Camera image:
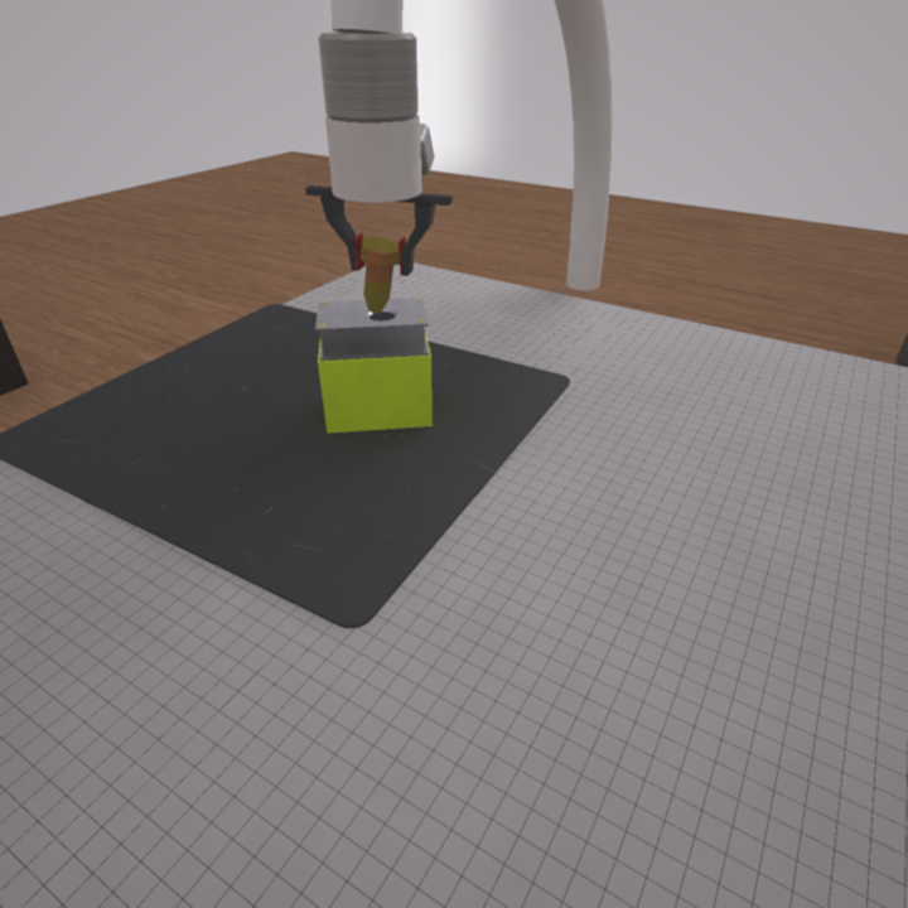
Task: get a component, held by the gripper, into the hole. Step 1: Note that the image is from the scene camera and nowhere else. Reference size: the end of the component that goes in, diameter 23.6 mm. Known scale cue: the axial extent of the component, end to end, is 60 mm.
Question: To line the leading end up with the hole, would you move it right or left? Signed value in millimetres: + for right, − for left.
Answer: +6
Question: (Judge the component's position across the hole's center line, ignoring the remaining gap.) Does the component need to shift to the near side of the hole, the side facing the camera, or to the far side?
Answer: far
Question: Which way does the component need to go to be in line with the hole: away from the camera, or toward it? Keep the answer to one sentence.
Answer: It needs to go away from the camera.
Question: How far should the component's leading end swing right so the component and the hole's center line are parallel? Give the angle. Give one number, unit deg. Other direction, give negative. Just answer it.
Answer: +9.5
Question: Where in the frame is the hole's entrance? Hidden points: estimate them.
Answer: (382, 315)
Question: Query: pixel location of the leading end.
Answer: (375, 310)
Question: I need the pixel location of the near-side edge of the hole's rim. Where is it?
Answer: (382, 320)
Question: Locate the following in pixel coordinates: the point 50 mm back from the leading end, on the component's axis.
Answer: (381, 256)
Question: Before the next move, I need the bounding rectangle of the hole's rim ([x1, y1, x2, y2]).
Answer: [369, 310, 394, 320]
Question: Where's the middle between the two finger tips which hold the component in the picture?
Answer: (382, 270)
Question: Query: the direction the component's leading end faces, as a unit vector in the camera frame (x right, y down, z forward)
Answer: [-0.18, 0.78, 0.59]
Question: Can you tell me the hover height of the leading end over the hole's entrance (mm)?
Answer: 11 mm
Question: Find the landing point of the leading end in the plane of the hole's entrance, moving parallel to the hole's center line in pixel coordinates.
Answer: (375, 321)
